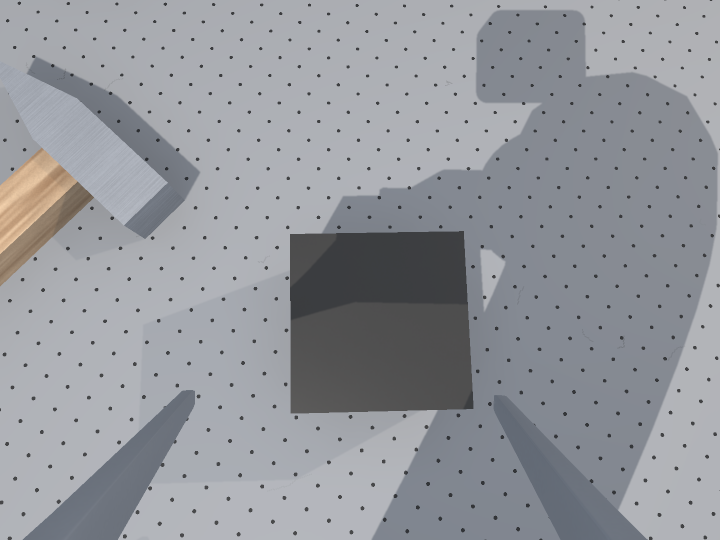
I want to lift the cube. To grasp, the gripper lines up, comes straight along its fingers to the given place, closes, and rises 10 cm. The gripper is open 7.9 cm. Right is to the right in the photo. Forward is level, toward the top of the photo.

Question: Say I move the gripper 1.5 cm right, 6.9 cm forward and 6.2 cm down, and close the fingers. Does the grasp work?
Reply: No.
